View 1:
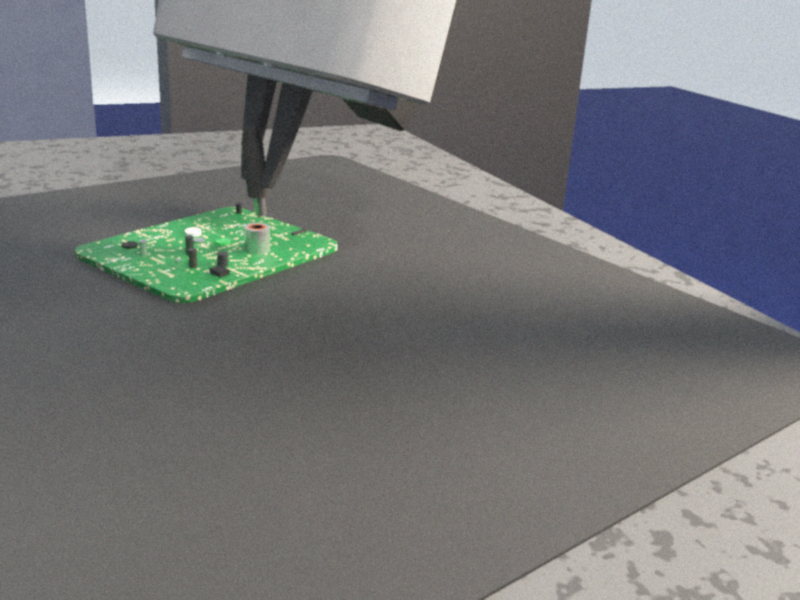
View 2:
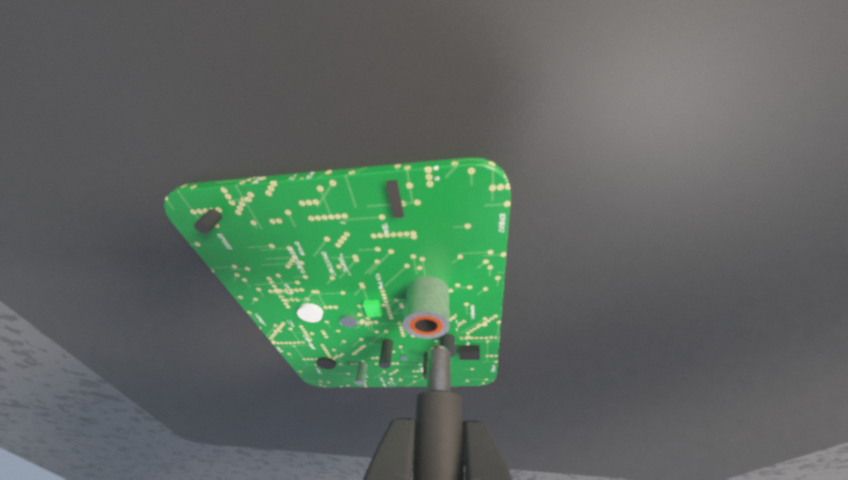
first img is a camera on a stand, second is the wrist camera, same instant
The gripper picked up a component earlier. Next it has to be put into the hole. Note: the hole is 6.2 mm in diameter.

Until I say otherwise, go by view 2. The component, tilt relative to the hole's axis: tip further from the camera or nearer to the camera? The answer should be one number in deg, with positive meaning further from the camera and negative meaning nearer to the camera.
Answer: -7

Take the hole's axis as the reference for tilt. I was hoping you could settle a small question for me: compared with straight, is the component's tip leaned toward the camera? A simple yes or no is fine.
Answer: Yes

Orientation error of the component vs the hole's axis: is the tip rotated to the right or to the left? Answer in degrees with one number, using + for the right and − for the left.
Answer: 0

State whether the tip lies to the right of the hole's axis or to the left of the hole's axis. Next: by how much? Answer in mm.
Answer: 3 mm right

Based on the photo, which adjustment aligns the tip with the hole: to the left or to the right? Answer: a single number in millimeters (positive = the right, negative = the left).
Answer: -3
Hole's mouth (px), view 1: [256, 226]
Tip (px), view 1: [261, 216]
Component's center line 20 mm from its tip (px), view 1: [256, 176]
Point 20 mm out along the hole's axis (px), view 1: [256, 187]
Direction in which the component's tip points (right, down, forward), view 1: [0.03, 0.87, 0.48]
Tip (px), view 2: [439, 349]
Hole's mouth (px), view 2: [426, 325]
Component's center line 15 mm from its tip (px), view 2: [438, 417]
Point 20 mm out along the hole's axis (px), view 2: [422, 406]
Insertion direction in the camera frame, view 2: [0.04, -0.65, 0.76]
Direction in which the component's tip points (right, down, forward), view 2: [0.04, -0.74, 0.67]
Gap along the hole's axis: 7 mm
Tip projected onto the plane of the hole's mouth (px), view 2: [439, 326]
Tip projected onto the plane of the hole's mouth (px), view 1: [261, 228]
